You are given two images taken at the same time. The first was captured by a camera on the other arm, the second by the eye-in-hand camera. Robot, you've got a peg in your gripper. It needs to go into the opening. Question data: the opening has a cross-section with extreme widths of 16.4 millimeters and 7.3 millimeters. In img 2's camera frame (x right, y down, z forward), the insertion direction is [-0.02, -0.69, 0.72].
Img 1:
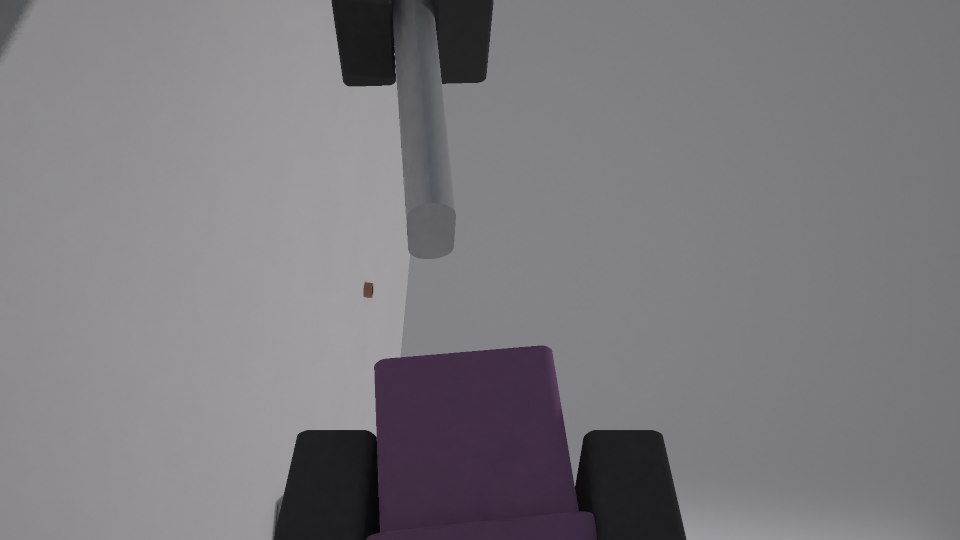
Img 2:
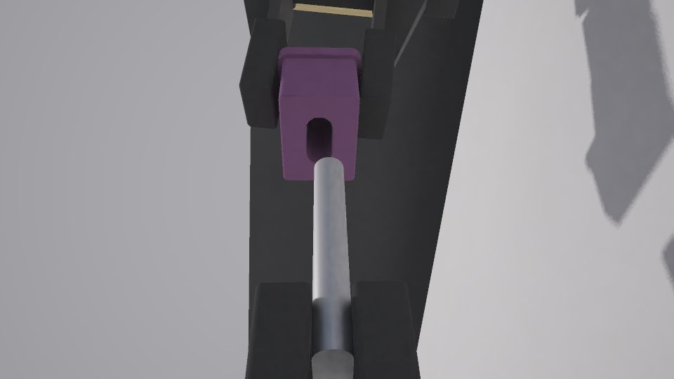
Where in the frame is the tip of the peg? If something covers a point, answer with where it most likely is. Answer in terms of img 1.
(431, 233)
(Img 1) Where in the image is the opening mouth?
(462, 393)
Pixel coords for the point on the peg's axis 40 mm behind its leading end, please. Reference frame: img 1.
(414, 35)
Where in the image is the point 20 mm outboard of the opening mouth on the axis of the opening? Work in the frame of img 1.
(449, 267)
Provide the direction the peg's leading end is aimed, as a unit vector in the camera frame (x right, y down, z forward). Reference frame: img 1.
[0.11, 0.88, -0.46]
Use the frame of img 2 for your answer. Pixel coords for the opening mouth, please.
(319, 141)
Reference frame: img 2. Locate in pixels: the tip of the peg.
(329, 182)
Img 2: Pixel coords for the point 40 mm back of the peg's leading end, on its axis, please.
(332, 326)
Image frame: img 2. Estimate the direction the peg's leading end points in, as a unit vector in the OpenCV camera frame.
[-0.03, -0.67, 0.74]
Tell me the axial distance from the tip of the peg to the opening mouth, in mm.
23.1 mm
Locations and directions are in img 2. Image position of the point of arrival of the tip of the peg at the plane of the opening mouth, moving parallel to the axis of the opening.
(328, 126)
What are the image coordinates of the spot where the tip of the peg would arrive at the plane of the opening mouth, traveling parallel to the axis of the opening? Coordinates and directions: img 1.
(443, 381)
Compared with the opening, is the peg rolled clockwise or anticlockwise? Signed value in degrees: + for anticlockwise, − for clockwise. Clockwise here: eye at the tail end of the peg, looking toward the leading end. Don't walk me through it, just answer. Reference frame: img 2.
1.6
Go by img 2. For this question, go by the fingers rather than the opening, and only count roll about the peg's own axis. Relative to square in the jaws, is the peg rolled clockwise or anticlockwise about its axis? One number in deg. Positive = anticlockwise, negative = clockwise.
0.0
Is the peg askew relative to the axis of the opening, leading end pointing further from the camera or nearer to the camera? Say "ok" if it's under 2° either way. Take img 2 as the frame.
ok
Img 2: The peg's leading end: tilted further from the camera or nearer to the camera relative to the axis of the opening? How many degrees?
Further, 1.2°
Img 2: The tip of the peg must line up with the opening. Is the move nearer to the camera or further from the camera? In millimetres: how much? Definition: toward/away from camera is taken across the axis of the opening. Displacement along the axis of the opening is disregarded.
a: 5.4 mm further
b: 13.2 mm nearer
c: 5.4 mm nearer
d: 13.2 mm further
a
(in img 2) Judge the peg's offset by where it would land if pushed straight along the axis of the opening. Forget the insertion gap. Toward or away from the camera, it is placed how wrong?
Too much toward the camera
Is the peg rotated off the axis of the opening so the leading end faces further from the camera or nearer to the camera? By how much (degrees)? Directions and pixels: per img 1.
Further, 1.2°
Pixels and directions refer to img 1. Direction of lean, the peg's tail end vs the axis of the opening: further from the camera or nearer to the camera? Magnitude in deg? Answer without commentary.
Nearer, 1.2°
